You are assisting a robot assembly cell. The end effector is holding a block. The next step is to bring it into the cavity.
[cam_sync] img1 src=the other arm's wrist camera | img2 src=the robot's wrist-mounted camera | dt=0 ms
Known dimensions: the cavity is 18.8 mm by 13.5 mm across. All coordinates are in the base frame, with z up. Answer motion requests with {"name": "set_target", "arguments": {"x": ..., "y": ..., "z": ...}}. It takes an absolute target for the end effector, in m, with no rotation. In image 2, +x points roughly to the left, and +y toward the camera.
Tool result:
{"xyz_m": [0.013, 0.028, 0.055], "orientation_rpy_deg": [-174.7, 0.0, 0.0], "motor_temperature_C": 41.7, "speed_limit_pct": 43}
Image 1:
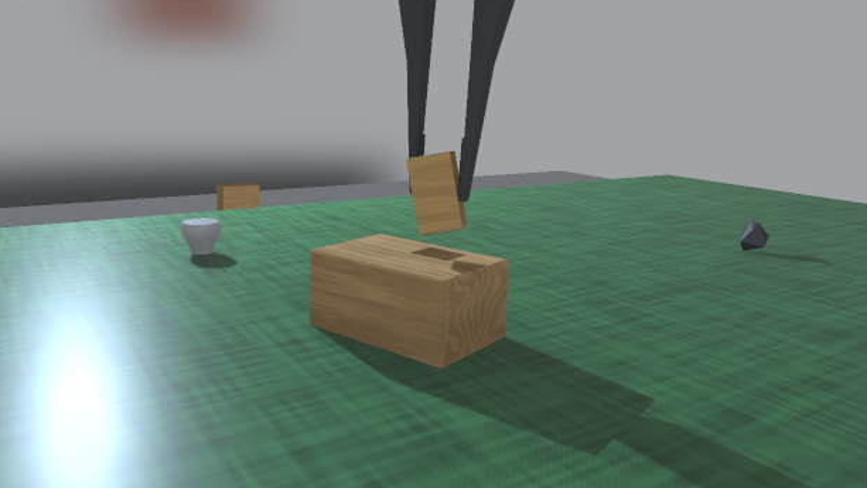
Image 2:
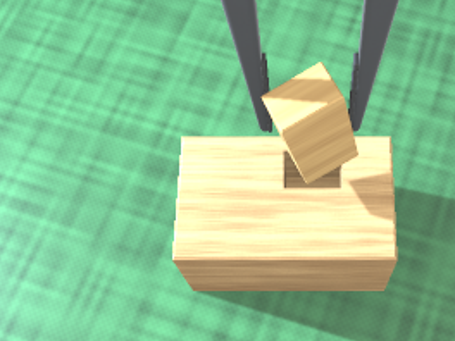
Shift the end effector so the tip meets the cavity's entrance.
{"name": "set_target", "arguments": {"x": 0.016, "y": 0.027, "z": 0.045}}
